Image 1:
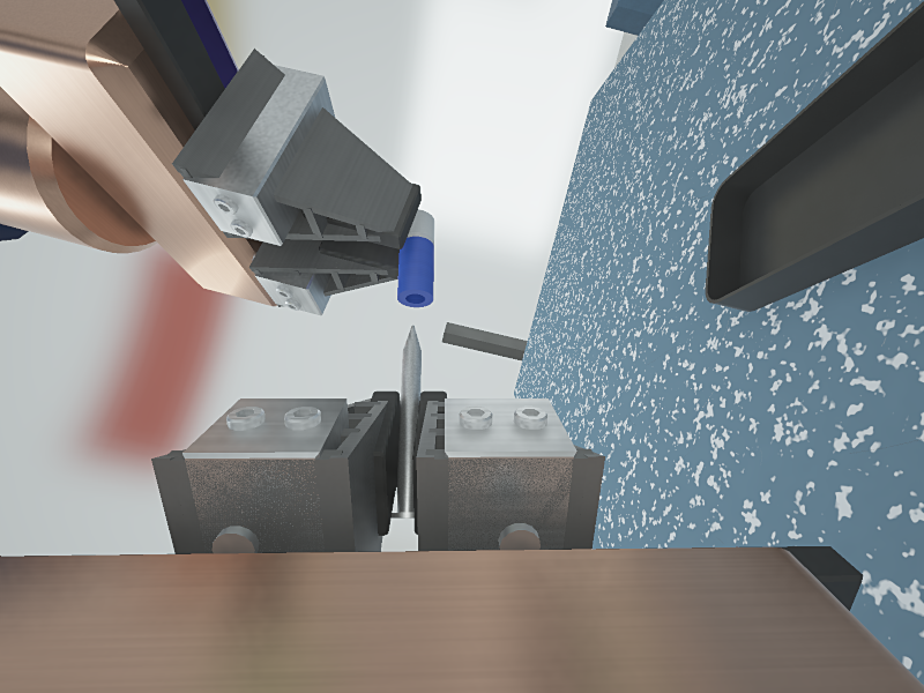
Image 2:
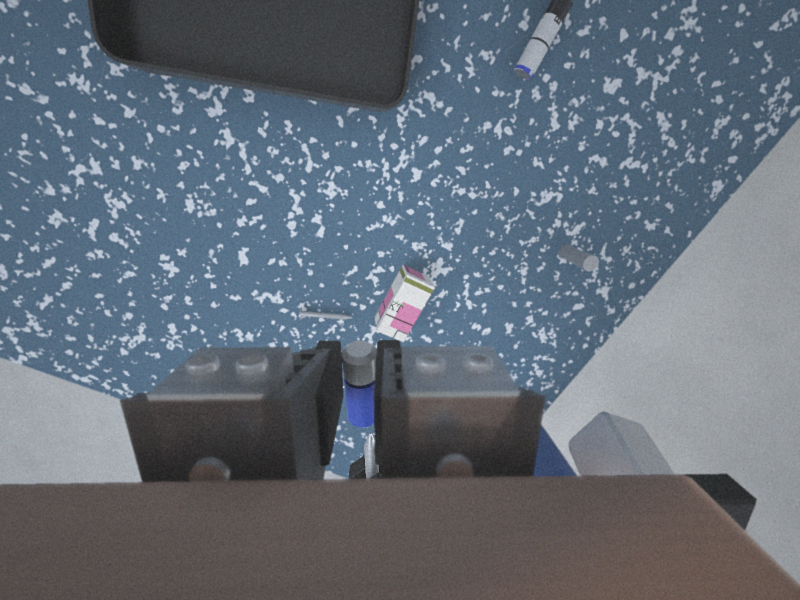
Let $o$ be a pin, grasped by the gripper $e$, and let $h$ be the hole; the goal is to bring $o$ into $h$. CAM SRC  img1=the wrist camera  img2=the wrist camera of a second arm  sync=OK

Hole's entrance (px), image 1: (415, 298)
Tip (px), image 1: (413, 325)
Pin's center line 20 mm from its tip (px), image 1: (410, 402)
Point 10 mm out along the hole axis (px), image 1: (414, 333)
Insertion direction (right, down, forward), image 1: [-0.01, -0.93, 0.38]
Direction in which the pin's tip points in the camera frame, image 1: [-0.01, -0.93, 0.38]
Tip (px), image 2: (370, 433)
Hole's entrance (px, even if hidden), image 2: (363, 414)
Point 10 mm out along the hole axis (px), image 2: (364, 434)
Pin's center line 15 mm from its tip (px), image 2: (371, 460)
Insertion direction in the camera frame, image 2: [0.01, -0.82, -0.57]
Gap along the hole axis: 8.9 mm
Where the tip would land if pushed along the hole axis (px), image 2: (369, 415)
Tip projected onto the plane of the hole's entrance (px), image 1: (414, 295)
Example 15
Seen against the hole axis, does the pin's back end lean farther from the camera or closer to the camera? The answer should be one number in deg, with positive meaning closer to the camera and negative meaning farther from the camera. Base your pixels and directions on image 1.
0
